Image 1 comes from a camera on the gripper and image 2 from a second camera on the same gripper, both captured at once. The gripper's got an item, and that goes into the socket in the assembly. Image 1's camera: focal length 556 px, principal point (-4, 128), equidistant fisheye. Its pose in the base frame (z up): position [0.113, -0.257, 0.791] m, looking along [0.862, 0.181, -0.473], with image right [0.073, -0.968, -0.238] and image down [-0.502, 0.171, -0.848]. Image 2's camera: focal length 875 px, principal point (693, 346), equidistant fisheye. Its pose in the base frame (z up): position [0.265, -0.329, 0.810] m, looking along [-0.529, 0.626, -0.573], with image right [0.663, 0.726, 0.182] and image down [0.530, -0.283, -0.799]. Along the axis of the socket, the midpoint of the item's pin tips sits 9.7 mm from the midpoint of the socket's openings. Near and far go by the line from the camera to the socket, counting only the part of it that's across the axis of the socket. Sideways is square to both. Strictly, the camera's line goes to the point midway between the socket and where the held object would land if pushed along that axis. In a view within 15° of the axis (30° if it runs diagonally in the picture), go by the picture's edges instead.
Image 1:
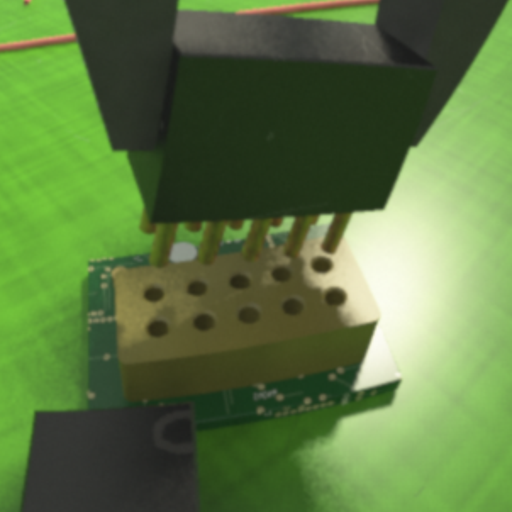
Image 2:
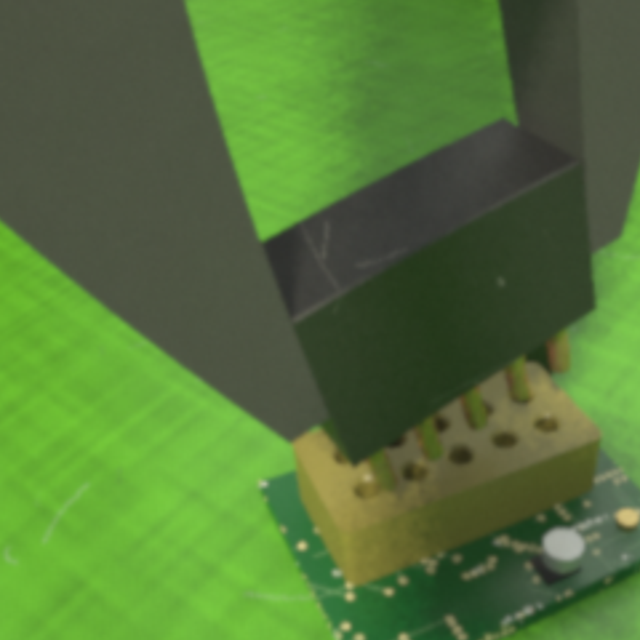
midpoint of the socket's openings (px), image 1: (244, 296)
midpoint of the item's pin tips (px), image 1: (242, 239)
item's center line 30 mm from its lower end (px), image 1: (288, 78)
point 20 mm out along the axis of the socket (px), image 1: (249, 208)
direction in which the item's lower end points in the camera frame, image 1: [0.00, 0.86, 0.51]
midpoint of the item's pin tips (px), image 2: (461, 407)
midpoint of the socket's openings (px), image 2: (448, 438)
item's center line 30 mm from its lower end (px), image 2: (418, 247)
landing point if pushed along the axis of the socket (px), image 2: (461, 455)
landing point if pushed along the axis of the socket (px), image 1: (239, 278)

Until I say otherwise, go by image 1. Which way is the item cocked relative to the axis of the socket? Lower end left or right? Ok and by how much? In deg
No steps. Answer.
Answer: left, 13.3°

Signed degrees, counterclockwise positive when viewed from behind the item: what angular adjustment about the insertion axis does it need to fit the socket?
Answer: -6.7

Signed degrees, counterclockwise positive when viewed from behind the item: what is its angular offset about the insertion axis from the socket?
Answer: +6.7

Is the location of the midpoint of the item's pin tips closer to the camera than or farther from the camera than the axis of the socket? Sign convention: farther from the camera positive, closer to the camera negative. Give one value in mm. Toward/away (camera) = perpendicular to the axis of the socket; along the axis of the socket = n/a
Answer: 4.1

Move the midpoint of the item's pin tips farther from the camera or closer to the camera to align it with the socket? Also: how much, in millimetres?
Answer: closer, 4.1 mm
